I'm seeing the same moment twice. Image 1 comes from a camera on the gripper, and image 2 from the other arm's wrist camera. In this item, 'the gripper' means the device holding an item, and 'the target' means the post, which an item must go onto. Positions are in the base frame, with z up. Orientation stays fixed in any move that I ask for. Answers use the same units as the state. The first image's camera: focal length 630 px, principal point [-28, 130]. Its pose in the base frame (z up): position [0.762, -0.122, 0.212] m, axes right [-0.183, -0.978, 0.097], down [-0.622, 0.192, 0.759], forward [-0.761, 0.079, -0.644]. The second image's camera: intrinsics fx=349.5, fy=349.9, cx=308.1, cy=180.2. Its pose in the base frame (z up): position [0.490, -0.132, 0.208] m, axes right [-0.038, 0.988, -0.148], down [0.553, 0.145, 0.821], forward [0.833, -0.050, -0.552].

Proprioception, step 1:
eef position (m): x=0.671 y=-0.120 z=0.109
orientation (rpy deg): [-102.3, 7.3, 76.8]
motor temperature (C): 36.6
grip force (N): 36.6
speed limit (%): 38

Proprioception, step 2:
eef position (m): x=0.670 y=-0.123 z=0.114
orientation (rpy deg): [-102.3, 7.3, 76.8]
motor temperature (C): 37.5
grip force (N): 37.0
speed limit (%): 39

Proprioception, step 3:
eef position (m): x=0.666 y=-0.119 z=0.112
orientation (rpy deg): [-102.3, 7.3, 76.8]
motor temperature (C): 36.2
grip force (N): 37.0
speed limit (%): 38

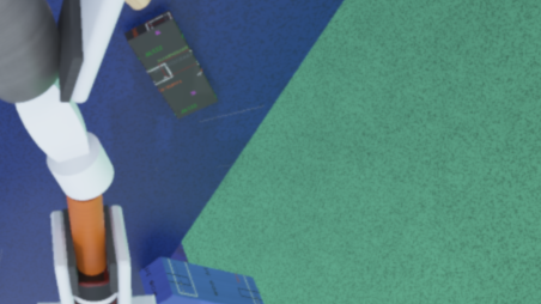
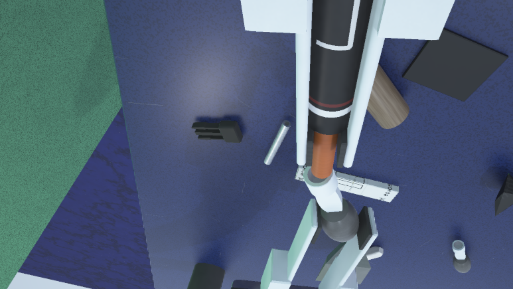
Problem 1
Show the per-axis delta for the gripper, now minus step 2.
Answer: x=-0.004 y=0.004 z=-0.002

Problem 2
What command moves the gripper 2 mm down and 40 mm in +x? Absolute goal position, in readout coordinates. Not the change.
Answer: x=0.706 y=-0.119 z=0.110

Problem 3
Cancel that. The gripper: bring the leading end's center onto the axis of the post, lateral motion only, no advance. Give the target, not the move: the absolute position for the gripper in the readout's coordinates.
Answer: x=0.666 y=-0.118 z=0.112
